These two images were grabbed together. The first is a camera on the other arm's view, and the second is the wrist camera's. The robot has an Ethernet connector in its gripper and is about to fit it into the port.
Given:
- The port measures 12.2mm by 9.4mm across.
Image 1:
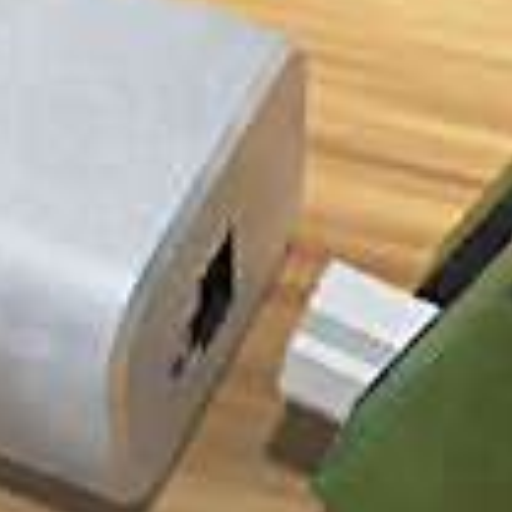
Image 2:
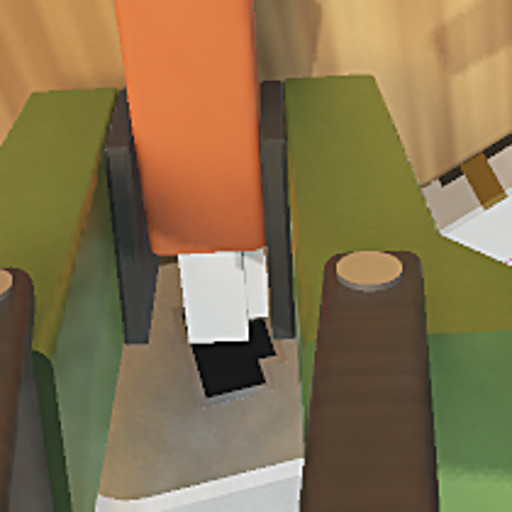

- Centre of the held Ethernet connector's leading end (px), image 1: (303, 326)
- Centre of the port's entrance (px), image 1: (216, 292)
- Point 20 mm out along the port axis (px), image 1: (423, 371)
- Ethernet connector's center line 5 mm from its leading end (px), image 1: (354, 350)
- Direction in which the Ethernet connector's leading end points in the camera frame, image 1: [-0.89, -0.41, 0.19]
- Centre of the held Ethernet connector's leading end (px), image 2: (219, 304)
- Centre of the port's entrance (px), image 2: (223, 347)
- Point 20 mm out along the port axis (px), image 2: (215, 242)
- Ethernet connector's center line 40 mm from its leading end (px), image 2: (189, 11)
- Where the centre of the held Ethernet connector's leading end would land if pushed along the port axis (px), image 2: (222, 346)
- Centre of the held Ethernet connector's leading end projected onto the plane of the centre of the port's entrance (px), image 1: (216, 293)

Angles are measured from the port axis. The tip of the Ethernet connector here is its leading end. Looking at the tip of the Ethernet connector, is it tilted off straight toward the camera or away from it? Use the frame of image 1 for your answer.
Toward

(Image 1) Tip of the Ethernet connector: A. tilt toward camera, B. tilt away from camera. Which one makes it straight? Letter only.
B

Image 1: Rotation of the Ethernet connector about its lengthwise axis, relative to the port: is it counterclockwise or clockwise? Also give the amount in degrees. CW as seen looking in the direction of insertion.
Clockwise, 14°

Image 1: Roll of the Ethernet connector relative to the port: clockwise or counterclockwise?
Clockwise

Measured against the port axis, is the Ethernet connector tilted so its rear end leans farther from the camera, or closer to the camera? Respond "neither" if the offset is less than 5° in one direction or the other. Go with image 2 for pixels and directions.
Farther

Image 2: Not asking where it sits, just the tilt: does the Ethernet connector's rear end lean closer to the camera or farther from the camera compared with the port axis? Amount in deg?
Farther, 8°
